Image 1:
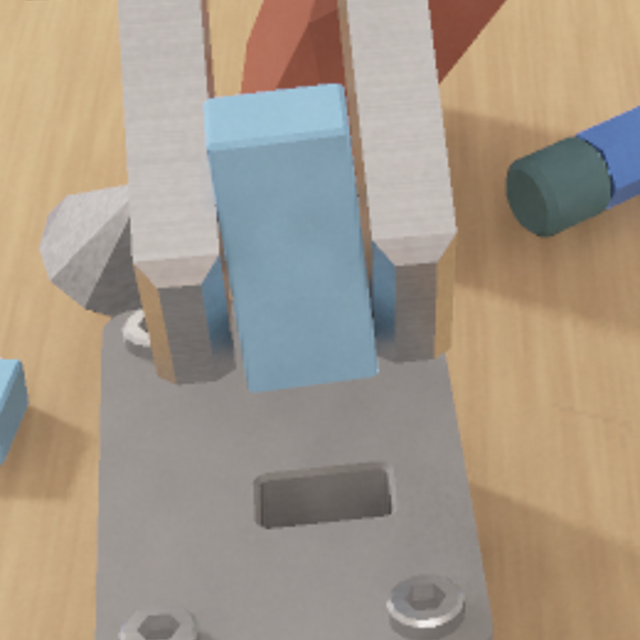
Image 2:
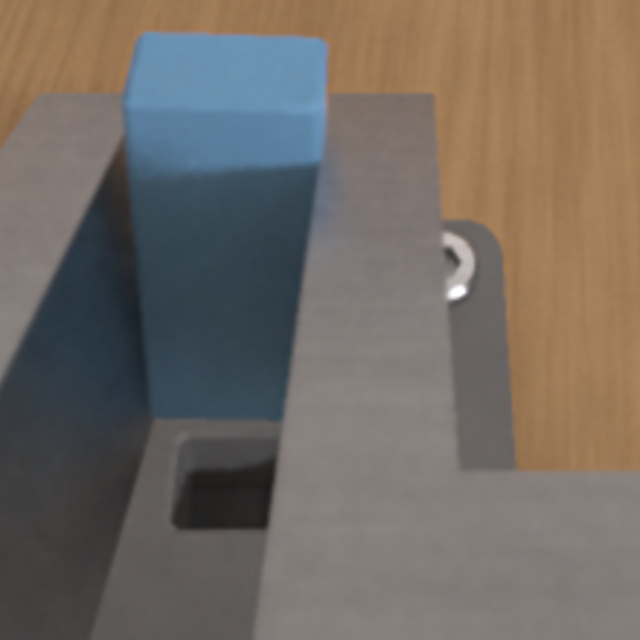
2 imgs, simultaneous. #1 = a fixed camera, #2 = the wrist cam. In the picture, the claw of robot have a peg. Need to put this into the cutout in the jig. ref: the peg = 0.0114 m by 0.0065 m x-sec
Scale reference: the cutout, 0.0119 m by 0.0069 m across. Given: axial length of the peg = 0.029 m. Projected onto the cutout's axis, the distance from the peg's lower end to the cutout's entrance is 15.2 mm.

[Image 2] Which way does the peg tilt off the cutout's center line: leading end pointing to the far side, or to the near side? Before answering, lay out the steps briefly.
If it were straight, the peg would be seen about 28° from end-on
It's seen about 36° from end-on
Its top leans 36 - 28 = 8° to the far side, so its leading end points to the near side
=> near side

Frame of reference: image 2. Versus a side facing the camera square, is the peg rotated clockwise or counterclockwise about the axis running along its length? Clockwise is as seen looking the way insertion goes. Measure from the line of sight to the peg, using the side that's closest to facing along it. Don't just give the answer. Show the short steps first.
Across its leading end, its midline runs from [161, 380] to [313, 384]
Square to the camera, that would run from [160, 389] to [313, 376]
So it's rolled about 7° clockwise
=> clockwise

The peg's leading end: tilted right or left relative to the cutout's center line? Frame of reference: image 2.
left

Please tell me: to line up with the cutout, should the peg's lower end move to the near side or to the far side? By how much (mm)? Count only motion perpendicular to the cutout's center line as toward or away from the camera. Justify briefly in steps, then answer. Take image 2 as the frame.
Image 2: leading end at [237, 382], cutout at [251, 479]
Image 1: leading end at [311, 361], cutout at [325, 494]
Let g be the gap along the axis, d the offset away from image 2's camera, and s the offset to the right in image 2
s ≈ 0.2 mm
In image 2 it looks 6.2 mm out along the axis: 0.41 g + 0.91 d = 6.2
In image 1 it looks 11.6 mm out along the axis: 0.77 g - 0.61 d - 0.16 s = 11.6
Solving: g = 15.1 mm, d = 0.0 mm
=> 0.0 mm
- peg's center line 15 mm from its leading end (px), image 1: [293, 238]
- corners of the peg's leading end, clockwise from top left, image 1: [250, 346], [368, 331], [374, 376], [253, 392]
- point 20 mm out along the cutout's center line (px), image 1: [310, 315]
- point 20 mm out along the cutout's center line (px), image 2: [229, 349]
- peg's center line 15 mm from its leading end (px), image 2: [232, 232]
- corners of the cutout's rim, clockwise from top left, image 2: [179, 435], [330, 435], [326, 526], [167, 526]
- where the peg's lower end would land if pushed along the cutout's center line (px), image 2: [253, 478]
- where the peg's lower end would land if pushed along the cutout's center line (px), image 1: [323, 495]
